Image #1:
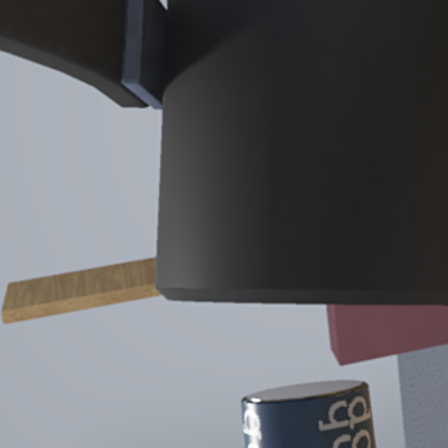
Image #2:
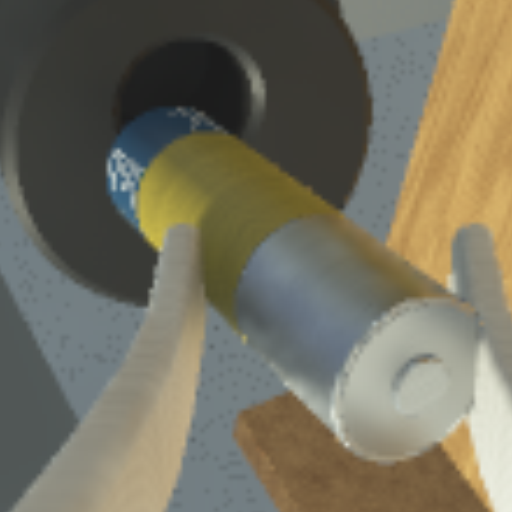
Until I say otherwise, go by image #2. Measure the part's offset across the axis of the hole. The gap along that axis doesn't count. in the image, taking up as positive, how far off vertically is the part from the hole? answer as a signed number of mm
-4 mm
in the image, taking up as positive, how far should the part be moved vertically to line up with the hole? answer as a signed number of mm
+4 mm
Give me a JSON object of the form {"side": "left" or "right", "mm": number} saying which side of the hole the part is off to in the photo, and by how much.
{"side": "left", "mm": 7}
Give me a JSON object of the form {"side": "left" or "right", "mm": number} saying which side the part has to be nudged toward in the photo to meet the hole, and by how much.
{"side": "right", "mm": 7}
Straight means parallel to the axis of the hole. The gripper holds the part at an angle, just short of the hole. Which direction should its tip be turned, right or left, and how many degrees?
Right, 7 degrees
